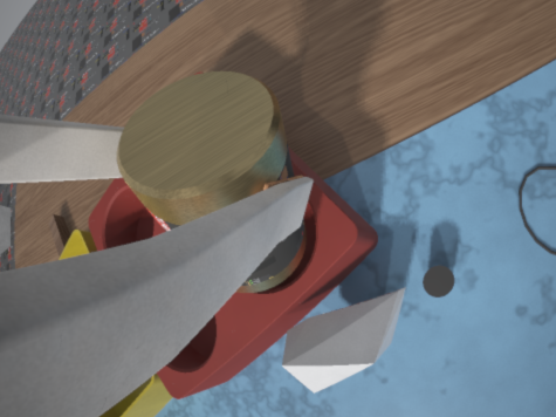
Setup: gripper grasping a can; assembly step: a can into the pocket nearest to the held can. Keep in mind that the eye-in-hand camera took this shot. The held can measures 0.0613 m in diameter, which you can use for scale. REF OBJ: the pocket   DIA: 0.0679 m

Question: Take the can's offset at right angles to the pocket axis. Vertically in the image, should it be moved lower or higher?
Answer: Higher

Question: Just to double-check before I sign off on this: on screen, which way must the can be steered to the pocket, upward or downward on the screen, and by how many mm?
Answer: Upward, 5.4 mm

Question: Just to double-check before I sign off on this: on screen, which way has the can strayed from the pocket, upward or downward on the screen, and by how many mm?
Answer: Downward, 5.4 mm

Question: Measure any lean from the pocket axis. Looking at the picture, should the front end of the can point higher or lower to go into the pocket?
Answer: higher

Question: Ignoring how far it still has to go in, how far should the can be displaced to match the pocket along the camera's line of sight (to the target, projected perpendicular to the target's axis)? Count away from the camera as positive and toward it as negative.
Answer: +2.9 mm

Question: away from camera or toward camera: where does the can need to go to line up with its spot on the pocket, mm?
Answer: away from camera, 2.9 mm

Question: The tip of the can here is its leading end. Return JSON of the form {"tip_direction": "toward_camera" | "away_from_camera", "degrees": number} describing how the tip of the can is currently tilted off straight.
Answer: {"tip_direction": "away_from_camera", "degrees": 14}
